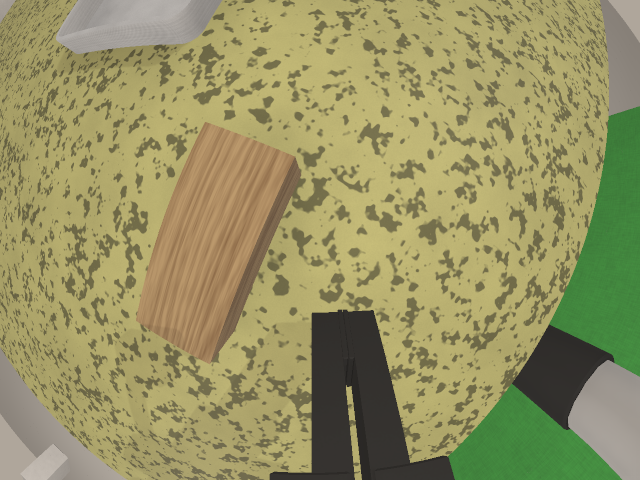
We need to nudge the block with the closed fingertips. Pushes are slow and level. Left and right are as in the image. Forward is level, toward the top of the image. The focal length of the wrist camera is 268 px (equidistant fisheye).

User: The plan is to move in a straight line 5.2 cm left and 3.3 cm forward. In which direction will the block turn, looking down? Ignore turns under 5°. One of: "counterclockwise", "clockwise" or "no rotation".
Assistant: no rotation
